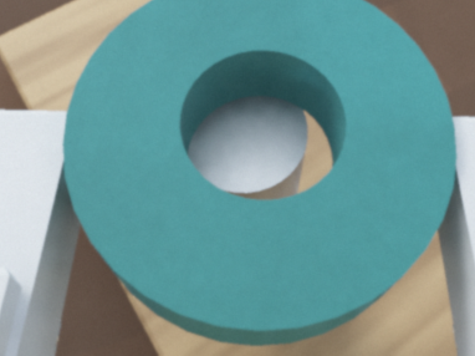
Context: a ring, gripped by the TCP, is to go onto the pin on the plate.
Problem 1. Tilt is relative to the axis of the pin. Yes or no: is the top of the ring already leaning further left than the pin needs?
no
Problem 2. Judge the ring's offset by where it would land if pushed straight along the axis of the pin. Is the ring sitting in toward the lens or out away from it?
in
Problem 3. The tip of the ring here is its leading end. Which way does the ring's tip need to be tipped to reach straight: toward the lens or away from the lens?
Away from the lens, by 2°.
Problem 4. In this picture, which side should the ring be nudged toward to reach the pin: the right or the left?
It should be nudged toward the left.
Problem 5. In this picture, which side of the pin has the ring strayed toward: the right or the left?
It has strayed toward the right.
